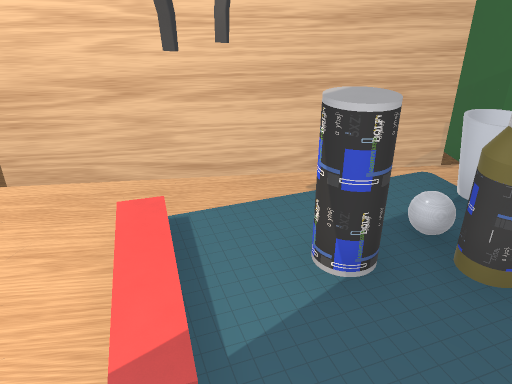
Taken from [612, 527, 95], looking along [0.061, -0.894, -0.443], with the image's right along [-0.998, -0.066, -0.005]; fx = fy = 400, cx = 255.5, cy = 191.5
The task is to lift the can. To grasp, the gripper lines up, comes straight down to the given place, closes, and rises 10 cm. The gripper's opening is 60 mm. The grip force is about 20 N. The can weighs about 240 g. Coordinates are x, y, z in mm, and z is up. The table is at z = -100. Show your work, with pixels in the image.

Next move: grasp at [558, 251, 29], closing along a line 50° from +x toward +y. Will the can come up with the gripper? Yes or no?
Open fingertips: [337, 109] and [383, 94]
Their height above the table: 129 mm
Way in: clear.
The fingers overlap it by 5 mm from their tips.
Width at the pads: 52 mm
Once gripped, the pads press on it head-on.
Weight: about 240 g
Center of mass: [351, 183], 1 mm horizontally from the middle of where it's gripped
The pads can hold that.
Answer: Yes
